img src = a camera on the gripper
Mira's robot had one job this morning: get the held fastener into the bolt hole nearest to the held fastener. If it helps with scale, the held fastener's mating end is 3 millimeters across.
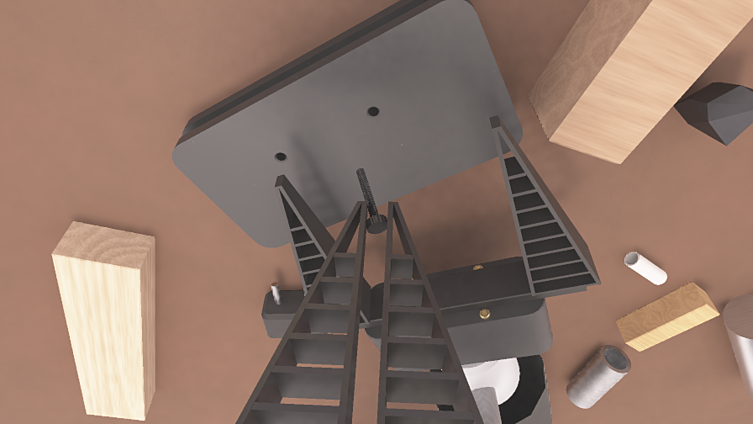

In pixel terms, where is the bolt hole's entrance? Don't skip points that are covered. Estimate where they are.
(373, 112)
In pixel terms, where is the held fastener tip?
(360, 170)
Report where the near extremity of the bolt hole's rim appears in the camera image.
(373, 107)
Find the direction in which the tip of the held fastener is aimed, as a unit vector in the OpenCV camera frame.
[-0.26, -0.81, 0.53]
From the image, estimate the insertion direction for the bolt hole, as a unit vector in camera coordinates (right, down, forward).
[-0.01, -0.68, 0.73]
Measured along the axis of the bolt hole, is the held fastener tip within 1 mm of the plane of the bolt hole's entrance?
no
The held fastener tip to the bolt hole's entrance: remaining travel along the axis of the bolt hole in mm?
38 mm
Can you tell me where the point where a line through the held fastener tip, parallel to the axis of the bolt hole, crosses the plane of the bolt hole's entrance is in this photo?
(361, 112)
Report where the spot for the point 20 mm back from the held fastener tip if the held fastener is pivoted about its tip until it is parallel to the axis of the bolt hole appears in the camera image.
(359, 209)
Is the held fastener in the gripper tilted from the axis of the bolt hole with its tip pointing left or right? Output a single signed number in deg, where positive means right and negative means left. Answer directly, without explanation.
-15
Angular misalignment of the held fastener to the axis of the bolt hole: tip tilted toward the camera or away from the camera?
toward
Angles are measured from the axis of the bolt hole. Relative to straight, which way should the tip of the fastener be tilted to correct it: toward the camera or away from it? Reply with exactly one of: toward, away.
away
